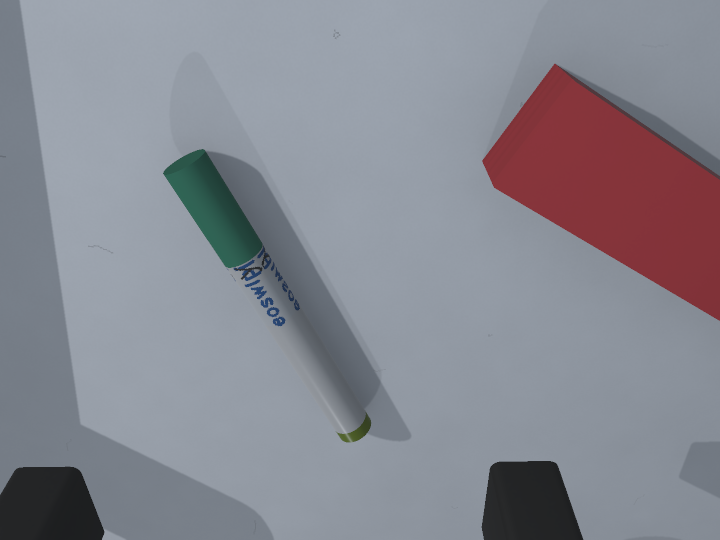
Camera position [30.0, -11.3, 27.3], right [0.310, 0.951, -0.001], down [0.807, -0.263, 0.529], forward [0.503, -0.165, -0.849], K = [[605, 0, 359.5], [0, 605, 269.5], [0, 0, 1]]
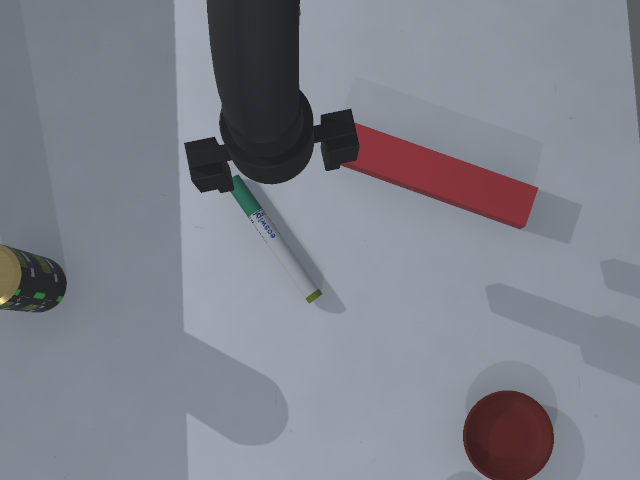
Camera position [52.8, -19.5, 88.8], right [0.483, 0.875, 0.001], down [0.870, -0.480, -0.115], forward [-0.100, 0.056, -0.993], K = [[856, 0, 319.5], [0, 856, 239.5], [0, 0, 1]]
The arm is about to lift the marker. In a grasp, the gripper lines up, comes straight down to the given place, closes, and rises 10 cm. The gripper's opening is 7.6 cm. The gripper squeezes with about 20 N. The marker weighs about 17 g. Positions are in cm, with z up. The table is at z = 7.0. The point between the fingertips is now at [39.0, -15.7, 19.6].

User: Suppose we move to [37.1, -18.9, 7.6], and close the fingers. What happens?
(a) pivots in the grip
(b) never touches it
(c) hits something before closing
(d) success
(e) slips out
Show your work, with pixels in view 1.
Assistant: Open fingertips: [112, 197] and [325, 193]
Their height above the table: 0.6 cm
Way in: clear.
The fingers overlap it by 1.0 cm from their tips.
Width at the pads: 2.3 cm
Once gripped, the pads press on it head-on.
Weight: about 17 g
Center of mass: [281, 312], 5.5 cm horizontally from the middle of where it's gripped
The pads can hold that.
Answer: d
